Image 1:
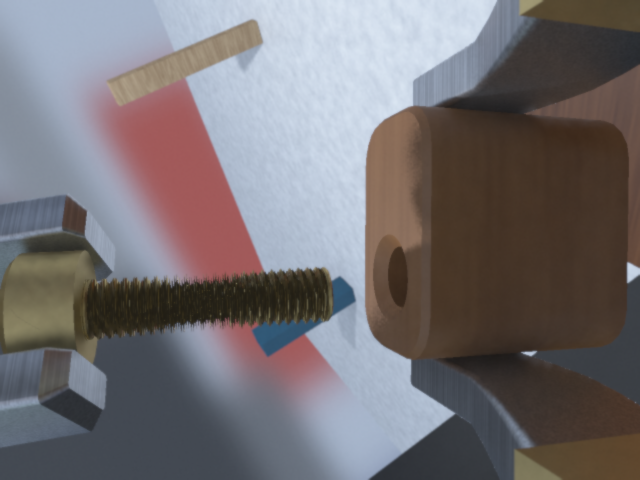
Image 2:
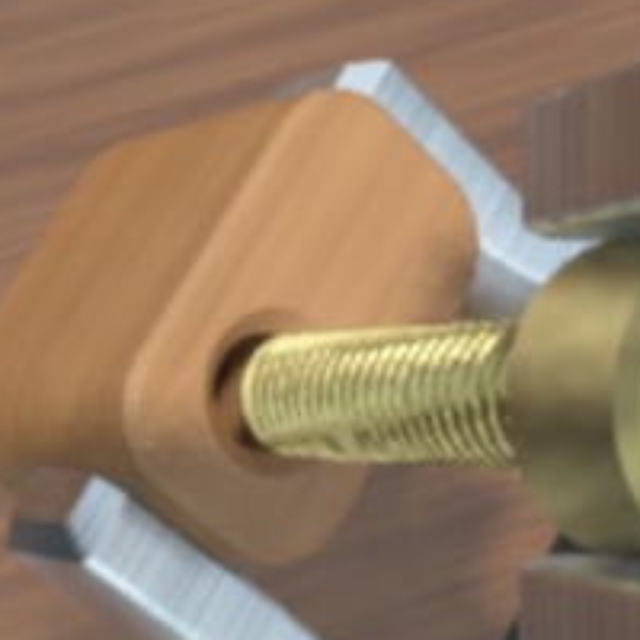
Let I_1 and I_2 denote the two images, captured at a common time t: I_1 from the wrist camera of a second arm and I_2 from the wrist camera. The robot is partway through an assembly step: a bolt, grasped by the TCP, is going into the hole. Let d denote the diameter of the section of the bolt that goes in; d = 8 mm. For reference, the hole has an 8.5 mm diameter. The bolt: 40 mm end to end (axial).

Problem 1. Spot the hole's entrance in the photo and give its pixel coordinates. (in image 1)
[389, 276]
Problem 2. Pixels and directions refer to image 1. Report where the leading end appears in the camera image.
[326, 293]
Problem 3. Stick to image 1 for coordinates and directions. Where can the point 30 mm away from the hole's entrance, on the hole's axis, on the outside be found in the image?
[164, 281]
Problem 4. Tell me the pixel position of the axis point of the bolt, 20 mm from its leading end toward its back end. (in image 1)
[181, 303]
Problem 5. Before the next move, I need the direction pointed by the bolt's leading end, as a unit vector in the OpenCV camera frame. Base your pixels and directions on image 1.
[0.97, -0.04, 0.23]
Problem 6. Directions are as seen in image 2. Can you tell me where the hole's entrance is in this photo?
[277, 392]
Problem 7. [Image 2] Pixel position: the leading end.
[292, 393]
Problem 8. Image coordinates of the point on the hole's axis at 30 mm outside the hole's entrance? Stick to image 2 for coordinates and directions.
[585, 392]
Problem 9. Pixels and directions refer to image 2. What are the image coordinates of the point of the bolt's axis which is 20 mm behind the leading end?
[483, 396]
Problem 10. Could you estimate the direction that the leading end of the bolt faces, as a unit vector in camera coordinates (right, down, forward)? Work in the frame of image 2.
[-0.48, -0.02, 0.88]
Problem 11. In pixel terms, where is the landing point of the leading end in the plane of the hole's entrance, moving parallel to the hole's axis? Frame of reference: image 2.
[225, 393]
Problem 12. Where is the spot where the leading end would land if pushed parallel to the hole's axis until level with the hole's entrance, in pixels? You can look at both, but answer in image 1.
[379, 292]
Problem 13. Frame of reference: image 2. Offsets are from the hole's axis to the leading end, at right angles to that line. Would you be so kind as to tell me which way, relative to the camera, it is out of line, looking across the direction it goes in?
Toward the camera
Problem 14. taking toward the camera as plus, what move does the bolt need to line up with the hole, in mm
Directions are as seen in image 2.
-4.3 mm
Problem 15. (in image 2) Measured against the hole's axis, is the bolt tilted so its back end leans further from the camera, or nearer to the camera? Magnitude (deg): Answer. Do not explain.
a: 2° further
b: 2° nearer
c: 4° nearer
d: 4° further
c
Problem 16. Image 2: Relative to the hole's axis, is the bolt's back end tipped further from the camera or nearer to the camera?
nearer
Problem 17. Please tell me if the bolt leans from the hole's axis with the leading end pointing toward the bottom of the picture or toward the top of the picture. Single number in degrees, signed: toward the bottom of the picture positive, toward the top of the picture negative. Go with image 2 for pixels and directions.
0
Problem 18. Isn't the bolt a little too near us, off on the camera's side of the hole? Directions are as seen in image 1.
No
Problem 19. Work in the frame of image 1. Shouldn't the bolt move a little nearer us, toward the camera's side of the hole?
Yes
